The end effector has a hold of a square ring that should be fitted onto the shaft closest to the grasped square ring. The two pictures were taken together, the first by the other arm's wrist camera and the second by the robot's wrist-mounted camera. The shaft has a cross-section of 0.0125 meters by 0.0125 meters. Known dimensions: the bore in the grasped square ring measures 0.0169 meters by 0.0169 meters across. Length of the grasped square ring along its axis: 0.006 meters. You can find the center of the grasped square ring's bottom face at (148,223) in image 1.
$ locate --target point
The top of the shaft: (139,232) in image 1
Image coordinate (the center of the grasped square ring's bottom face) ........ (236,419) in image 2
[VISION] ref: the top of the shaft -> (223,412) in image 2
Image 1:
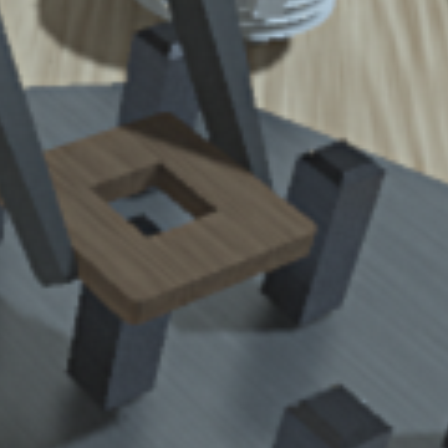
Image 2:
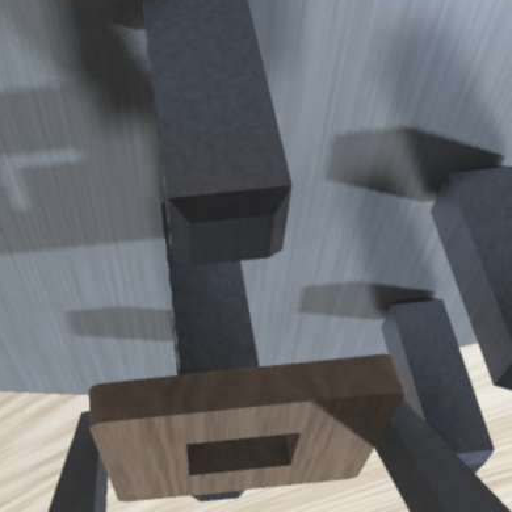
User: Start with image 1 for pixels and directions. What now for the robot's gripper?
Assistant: It's lined up and straight, so guide it straight on.
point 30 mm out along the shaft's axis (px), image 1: (167,94)
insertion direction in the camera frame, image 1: [-0.07, 0.74, 0.66]
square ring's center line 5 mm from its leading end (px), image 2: (241,451)
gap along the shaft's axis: 1 mm
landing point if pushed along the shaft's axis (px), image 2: (235,411)
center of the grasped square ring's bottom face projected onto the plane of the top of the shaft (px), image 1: (147,229)
